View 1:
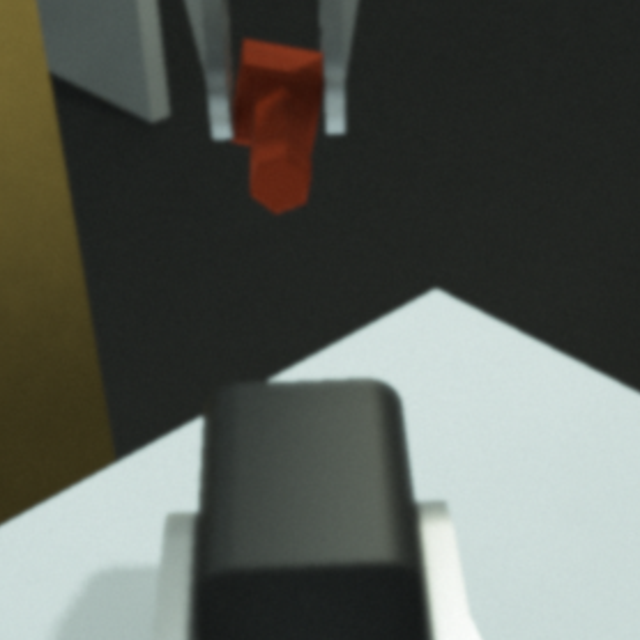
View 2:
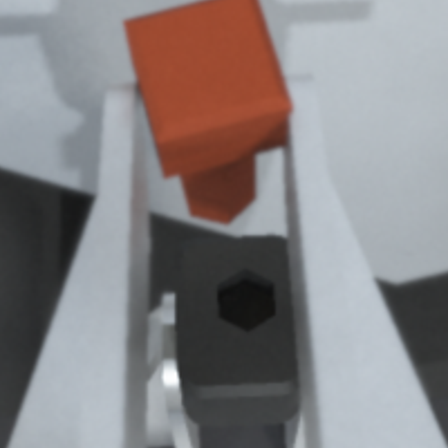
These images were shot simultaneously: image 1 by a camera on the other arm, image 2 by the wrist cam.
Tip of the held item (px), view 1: [280, 186]
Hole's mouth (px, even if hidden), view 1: [319, 485]
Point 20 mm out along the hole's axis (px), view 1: [314, 382]
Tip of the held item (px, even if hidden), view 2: [218, 191]
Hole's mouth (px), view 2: [246, 299]
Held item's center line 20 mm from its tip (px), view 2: [212, 127]
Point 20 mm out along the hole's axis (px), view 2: [246, 266]
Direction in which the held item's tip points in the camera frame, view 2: [0.03, 0.37, 0.93]
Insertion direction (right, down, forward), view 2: [0.02, 0.37, 0.93]
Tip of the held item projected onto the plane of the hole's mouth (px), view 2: [226, 320]
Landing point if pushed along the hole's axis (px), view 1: [286, 463]

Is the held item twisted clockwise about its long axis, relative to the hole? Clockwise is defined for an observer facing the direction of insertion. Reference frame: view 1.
No

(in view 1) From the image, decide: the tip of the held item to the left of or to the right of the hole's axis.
Left

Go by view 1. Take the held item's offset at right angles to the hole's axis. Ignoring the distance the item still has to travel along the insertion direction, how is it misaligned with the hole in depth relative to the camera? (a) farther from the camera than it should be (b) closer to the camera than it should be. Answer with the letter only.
b

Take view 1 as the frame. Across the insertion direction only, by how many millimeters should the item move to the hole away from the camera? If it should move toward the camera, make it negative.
+3 mm

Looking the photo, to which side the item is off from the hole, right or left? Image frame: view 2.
Left

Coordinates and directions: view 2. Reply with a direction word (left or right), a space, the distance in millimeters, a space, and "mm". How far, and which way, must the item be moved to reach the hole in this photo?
right 3 mm
